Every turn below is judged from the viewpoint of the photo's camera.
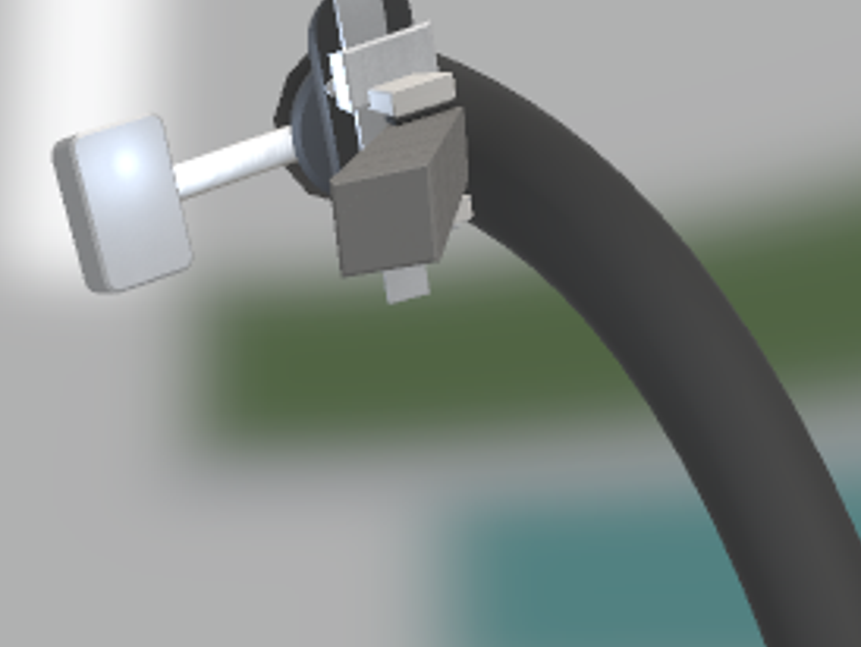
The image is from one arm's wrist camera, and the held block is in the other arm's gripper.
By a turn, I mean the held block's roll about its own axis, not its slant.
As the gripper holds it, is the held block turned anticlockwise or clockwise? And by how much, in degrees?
Clockwise, 4 degrees

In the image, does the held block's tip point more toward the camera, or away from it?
Toward
